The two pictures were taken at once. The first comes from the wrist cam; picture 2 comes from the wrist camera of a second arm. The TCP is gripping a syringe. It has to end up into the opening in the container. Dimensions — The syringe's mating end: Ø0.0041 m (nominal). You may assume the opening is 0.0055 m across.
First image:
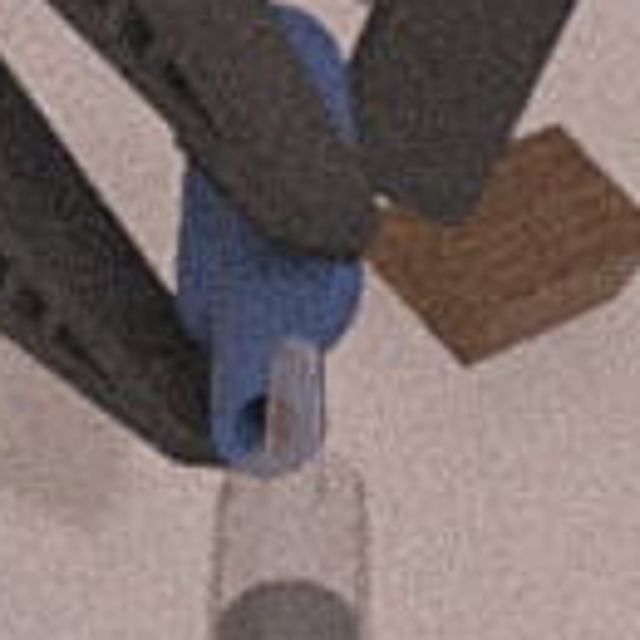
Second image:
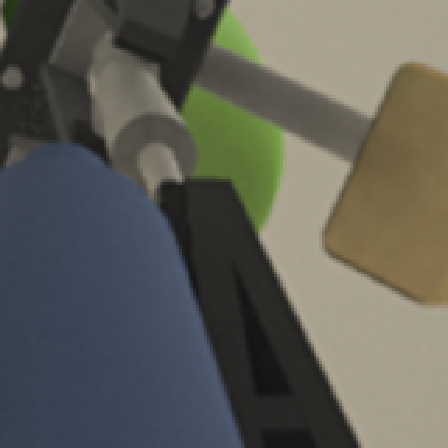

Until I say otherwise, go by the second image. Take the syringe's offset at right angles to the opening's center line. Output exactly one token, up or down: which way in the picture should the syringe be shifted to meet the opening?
up
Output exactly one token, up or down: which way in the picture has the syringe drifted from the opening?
down
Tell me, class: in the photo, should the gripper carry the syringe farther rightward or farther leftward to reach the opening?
It should carry it farther leftward.
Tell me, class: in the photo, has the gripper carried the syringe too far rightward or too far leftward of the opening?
It has carried it too far rightward.
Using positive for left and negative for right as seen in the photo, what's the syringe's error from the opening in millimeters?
-10.9 mm
